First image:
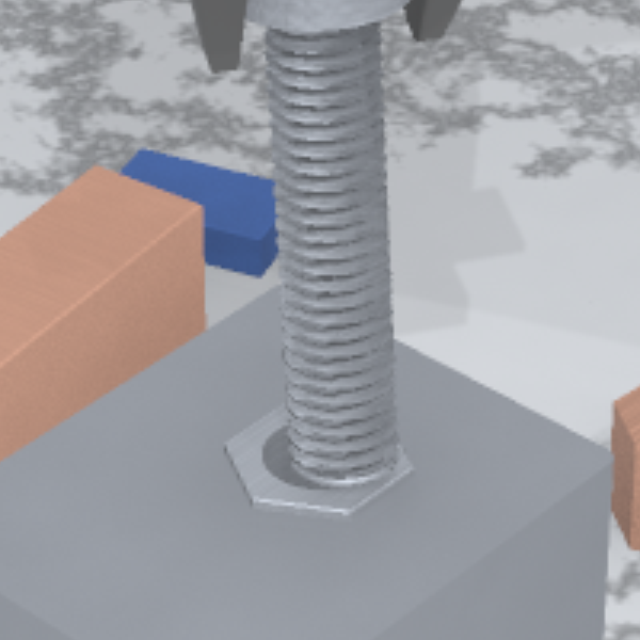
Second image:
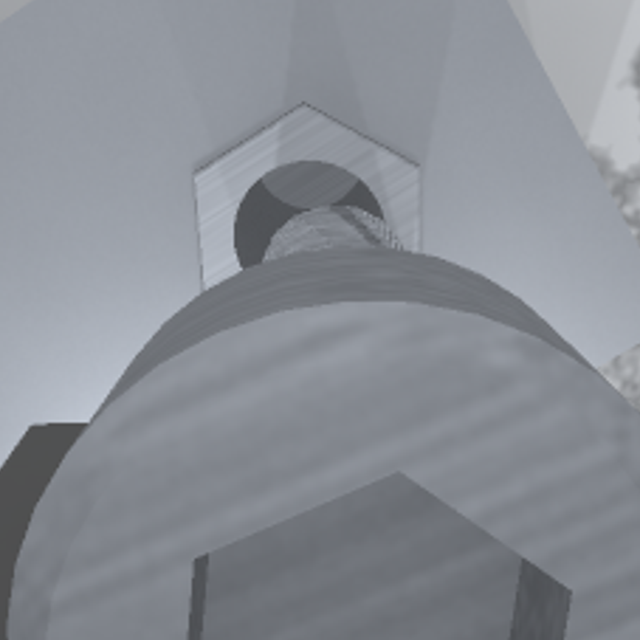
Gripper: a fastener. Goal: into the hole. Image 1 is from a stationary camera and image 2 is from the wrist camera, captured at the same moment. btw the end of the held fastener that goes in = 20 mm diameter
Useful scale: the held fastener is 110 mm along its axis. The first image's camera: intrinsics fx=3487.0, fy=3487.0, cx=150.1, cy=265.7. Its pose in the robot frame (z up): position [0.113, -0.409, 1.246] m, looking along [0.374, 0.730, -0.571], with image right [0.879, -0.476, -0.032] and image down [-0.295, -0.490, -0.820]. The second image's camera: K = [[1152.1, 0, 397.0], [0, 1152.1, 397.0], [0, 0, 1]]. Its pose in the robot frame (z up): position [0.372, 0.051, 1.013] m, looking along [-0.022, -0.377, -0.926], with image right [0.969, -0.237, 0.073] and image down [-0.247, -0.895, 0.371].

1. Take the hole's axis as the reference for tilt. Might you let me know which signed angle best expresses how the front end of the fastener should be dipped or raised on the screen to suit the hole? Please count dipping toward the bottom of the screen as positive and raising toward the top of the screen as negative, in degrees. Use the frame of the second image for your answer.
-7°
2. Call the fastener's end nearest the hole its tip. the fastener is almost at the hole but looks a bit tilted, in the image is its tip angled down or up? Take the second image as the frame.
its tip is angled down.
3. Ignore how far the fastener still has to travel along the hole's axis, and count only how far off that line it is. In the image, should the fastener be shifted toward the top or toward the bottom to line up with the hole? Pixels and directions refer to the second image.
Toward the top
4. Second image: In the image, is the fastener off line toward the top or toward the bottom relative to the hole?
Toward the bottom
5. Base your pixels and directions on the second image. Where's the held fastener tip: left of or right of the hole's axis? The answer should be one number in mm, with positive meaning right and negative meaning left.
+3
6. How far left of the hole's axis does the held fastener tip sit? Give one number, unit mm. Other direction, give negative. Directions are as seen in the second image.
-3
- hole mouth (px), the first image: x=318, y=453
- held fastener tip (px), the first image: x=344, y=460
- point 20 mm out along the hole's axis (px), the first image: x=318, y=363
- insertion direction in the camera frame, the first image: [0.03, 0.82, 0.57]
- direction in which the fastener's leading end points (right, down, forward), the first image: [0.07, 0.88, 0.47]
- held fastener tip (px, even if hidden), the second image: x=335, y=277
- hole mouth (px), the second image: x=310, y=237
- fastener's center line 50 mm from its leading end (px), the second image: x=343, y=359
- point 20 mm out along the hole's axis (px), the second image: x=310, y=278
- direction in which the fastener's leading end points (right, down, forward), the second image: [-0.07, -0.25, 0.97]
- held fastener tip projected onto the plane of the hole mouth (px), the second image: x=334, y=274
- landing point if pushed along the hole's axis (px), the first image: x=344, y=467
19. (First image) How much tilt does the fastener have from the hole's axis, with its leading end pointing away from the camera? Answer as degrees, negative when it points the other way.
-7
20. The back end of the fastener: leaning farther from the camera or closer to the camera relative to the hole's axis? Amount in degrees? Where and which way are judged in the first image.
farther, 7°
